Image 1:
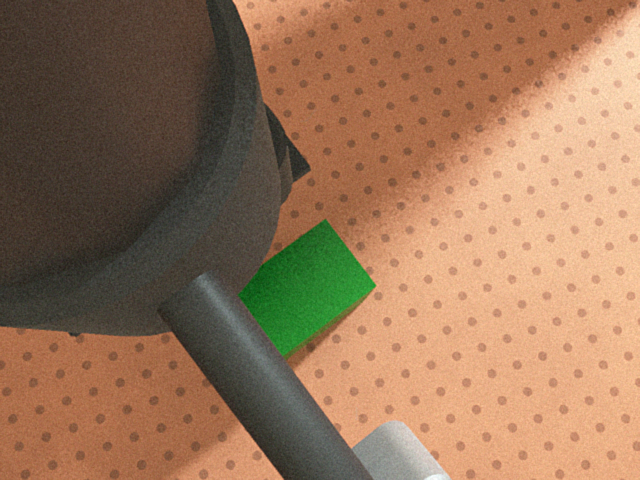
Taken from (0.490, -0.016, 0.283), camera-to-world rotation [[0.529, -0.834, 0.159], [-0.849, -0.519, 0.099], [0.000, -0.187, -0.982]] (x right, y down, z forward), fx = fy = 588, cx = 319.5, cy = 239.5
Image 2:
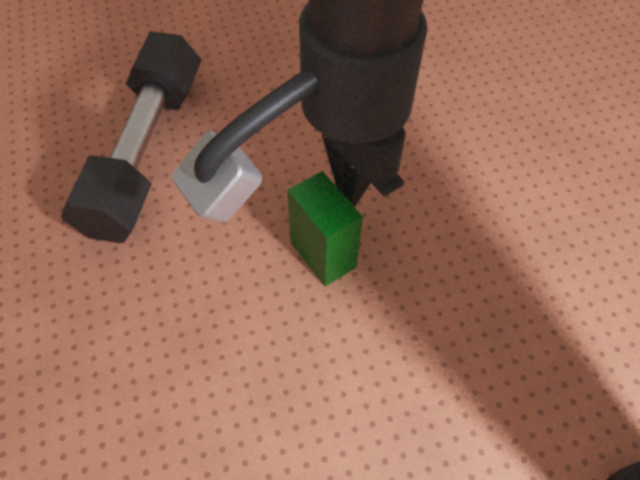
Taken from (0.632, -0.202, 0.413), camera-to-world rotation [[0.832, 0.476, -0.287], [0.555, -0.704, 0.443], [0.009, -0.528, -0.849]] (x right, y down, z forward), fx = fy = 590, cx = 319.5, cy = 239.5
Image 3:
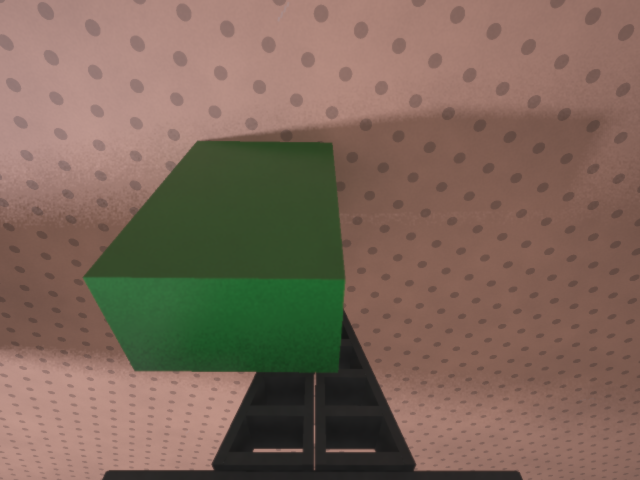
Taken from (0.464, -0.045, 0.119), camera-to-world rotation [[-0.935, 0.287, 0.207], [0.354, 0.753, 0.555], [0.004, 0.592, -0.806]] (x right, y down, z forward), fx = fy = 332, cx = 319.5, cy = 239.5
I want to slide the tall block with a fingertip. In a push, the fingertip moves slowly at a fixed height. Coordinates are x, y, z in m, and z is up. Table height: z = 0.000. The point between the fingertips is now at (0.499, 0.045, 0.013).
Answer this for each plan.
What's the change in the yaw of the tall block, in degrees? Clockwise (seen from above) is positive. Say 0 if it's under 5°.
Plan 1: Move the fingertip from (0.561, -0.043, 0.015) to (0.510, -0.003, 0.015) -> 0
